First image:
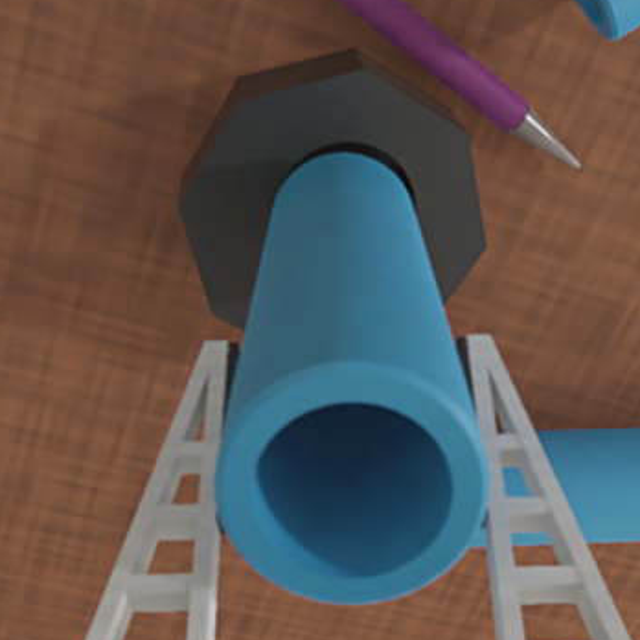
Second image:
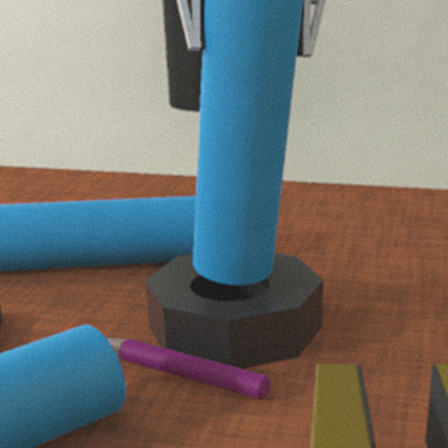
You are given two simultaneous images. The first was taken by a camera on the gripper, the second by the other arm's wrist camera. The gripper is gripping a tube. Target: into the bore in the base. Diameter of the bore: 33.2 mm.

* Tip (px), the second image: [233, 264]

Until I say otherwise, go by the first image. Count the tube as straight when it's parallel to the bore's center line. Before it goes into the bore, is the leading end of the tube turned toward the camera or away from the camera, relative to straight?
away

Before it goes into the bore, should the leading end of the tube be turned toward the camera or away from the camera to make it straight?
toward
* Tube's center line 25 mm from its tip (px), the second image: [237, 208]
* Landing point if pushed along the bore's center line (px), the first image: [339, 211]
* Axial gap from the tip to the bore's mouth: 8.7 mm
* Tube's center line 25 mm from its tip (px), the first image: [343, 255]
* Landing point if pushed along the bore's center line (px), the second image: [233, 283]
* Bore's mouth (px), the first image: [345, 210]
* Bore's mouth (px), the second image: [229, 284]

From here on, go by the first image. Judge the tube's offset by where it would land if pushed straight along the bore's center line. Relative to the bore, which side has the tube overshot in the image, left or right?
Left
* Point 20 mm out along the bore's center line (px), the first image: [355, 242]
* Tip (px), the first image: [342, 224]
